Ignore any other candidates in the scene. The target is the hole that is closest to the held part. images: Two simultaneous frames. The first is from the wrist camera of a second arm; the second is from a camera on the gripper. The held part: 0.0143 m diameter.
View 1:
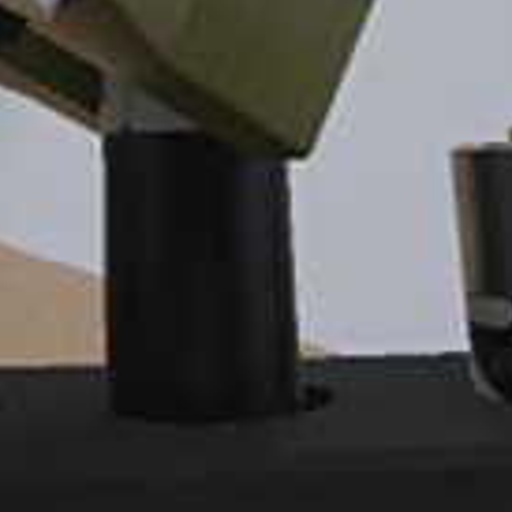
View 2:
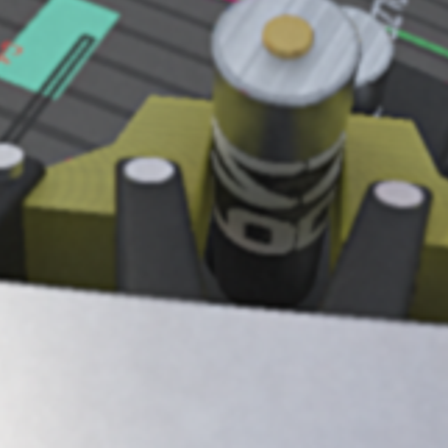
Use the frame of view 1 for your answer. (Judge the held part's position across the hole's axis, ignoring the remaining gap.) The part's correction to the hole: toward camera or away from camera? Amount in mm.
Away from camera, 3.0 mm.
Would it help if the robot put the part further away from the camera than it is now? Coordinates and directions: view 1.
Yes
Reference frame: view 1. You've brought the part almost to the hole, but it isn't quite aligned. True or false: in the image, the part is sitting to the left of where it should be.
True
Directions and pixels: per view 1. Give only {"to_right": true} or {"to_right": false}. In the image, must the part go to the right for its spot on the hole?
{"to_right": true}
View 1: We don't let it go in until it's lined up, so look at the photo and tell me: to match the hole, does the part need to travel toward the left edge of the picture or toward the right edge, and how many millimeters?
Toward the right edge, 2.4 mm
